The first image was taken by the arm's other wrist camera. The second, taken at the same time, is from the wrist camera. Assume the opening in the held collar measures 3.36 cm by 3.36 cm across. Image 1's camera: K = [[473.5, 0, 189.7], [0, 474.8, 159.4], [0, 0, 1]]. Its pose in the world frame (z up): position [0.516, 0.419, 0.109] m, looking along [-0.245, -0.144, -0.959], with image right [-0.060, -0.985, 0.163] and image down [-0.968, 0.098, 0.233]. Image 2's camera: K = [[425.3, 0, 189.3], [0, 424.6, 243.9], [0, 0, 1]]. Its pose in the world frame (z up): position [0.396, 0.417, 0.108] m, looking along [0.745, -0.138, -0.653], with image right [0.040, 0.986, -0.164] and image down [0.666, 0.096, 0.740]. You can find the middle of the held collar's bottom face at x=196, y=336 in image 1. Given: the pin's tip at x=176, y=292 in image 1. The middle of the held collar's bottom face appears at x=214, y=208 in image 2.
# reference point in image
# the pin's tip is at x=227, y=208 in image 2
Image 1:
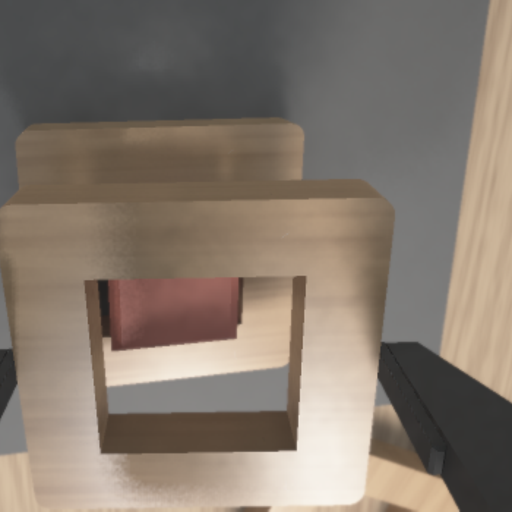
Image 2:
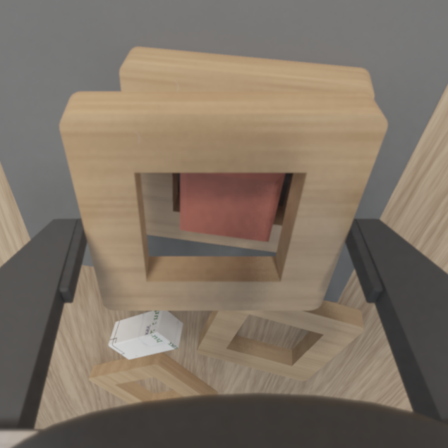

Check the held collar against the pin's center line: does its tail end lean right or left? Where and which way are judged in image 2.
Right
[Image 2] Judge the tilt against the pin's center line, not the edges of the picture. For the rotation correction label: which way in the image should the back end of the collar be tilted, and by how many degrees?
Left, 9°
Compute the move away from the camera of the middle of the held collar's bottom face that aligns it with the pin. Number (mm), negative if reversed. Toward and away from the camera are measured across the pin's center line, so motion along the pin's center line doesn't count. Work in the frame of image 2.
+5.2
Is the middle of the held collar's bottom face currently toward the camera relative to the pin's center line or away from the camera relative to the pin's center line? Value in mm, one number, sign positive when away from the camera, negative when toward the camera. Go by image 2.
-5.2
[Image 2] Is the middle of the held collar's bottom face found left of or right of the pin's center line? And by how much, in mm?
Left, 2.9 mm
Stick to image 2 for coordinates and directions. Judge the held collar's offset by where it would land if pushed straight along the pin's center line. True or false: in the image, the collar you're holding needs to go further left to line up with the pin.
False
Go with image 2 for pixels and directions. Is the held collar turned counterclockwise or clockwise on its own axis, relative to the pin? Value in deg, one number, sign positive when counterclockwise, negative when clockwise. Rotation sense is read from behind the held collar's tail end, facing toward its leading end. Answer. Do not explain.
+1
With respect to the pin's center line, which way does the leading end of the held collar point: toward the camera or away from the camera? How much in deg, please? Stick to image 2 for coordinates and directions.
Away, 3°
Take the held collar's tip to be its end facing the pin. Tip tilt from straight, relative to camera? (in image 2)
3° away from the camera.
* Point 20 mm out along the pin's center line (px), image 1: x=194, y=361
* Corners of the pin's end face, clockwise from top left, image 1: x=117, y=244, x=232, y=236, x=230, y=337, x=121, y=347
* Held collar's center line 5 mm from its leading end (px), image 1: x=196, y=355
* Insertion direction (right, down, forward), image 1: [-0.16, -0.23, 0.96]
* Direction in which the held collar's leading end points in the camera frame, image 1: [0.00, -0.28, 0.96]
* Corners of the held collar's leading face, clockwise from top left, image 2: x=66, y=90, x=377, y=90, x=312, y=285, x=108, y=285
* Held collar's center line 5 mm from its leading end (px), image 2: x=215, y=222
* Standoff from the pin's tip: 6.1 mm
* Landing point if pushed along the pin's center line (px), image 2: x=218, y=191
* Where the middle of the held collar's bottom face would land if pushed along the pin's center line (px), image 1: x=190, y=317
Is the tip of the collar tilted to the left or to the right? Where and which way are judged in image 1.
The tip is tilted to the right.
